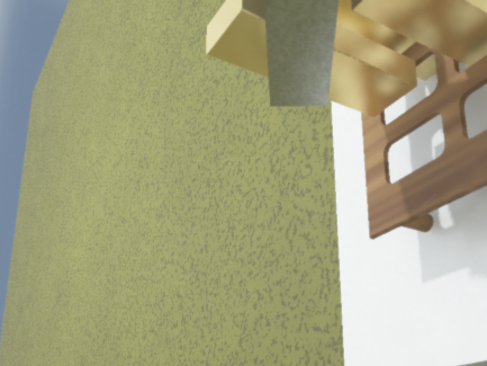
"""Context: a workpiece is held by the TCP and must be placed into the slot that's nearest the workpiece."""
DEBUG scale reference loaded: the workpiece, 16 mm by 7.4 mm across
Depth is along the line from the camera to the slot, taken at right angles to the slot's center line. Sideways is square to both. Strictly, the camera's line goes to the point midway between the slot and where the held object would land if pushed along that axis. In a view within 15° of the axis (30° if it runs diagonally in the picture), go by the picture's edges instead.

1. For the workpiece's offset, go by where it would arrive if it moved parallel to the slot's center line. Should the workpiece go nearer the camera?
Yes

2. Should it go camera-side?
Yes.

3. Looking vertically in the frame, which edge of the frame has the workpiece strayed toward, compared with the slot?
The bottom edge
